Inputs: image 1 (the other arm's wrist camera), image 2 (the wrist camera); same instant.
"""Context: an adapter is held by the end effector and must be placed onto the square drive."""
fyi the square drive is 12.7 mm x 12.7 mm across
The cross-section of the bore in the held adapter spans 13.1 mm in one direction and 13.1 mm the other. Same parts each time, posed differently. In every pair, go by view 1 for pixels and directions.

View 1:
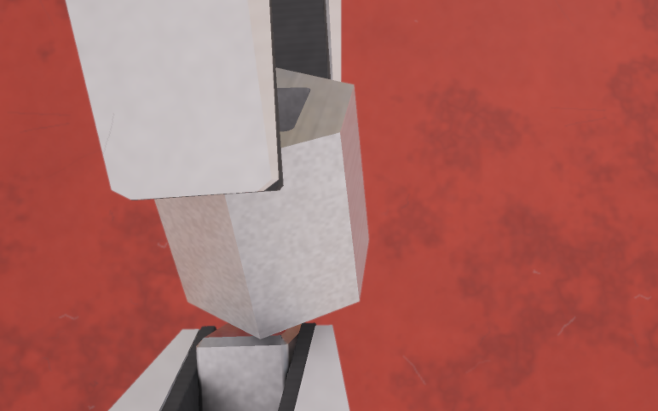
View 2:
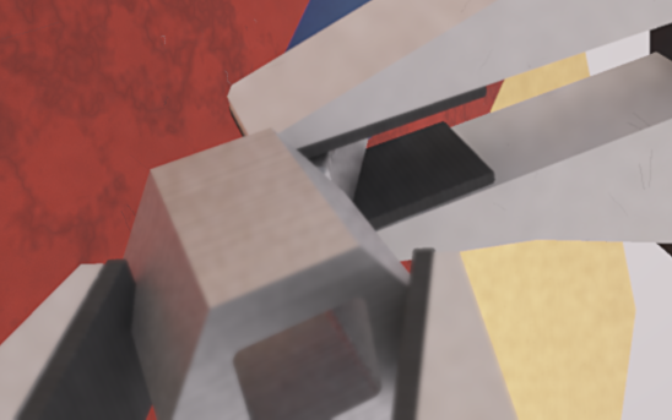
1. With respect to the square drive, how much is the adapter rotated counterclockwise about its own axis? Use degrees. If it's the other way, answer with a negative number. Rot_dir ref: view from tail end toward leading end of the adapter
0
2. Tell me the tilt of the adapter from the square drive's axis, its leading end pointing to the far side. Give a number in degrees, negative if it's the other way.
32
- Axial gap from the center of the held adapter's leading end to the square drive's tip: 7.5 mm

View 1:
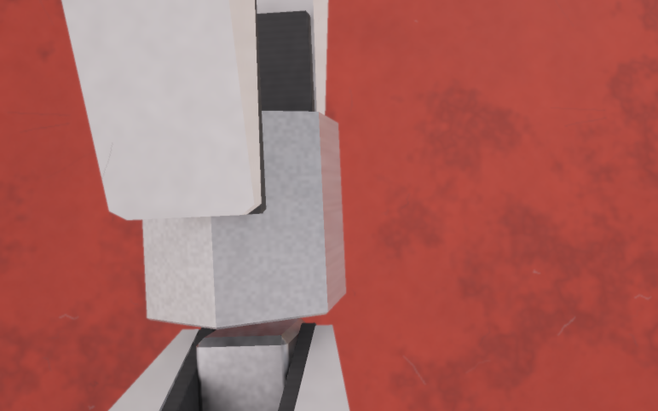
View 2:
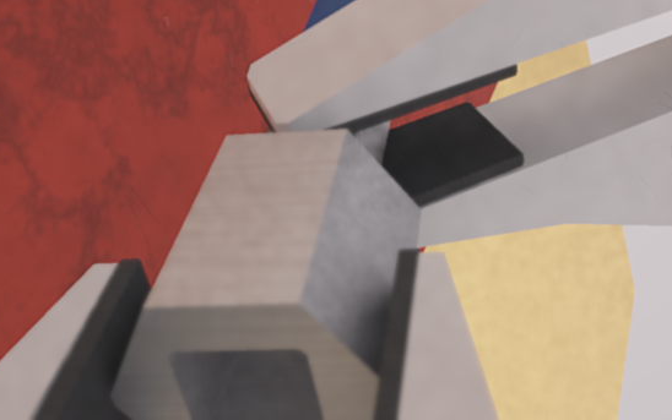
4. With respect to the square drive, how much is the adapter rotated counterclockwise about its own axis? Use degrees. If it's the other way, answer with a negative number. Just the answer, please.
0
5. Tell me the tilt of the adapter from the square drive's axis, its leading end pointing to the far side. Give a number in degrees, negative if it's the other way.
0
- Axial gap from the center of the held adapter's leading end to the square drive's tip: 3.0 mm
